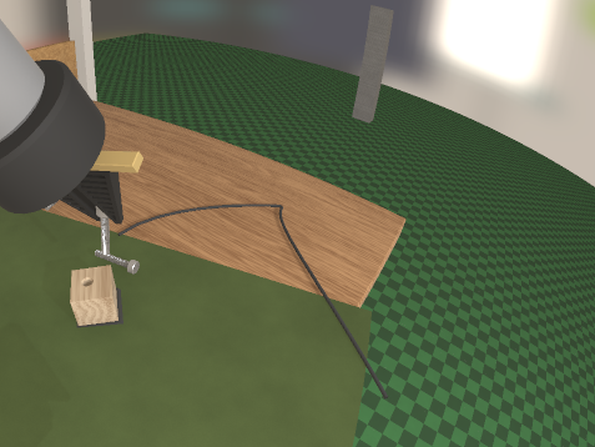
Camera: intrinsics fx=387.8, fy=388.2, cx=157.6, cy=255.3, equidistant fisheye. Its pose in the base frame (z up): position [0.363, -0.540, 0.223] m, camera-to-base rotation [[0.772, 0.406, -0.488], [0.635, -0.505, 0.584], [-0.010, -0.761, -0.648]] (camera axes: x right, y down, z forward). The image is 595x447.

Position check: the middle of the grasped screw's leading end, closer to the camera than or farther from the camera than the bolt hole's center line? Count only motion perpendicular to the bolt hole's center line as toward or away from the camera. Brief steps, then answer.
Tip at [106, 253], bolt hole at [87, 281]
Gap along the axis ≈ 18.5 mm
Pushed straight in, it lands at [110, 272]
Its miss has a component of 3.6 px farther from the camera
Scale that way ≈ 0.91 px/mm
Offset = 3.6 / 0.91 = 4.0 mm
=> Farther
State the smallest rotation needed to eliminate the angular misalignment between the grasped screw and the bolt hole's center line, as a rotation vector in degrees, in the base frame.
[4, -8, 0]
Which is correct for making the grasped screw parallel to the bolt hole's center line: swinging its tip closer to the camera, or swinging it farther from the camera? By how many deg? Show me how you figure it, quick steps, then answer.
If it were straight, the grasped screw would be seen about 51° from end-on
It's seen about 47° from end-on
Its rear end leans 51 - 47 = 4° closer to the camera, so its tip points farther from the camera
=> 4 degrees closer
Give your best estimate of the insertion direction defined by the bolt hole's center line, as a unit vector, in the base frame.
[0.05, 0.05, -1.00]
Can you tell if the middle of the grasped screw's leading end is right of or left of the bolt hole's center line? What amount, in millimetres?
18.3 mm right
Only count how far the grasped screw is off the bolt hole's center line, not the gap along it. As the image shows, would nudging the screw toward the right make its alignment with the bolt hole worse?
Yes
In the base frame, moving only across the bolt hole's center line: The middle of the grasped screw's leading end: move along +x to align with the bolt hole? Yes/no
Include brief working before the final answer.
Move right ≈ -18.3 mm, along [0.56, 0.82, 0.07]
Move farther from the camera ≈ -3.9 mm, along [-0.83, 0.56, -0.01]
x: -18.3 × 0.56 + -3.9 × -0.83 = -7.0 mm
=> No
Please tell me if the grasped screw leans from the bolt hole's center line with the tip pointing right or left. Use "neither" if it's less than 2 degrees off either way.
Left
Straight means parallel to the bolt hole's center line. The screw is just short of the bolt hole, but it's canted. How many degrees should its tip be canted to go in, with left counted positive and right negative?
-7°
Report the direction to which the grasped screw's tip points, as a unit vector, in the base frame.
[-0.08, -0.01, -1.00]
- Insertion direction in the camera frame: [0.08, 0.75, 0.65]
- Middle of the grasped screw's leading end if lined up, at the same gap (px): [81, 263]
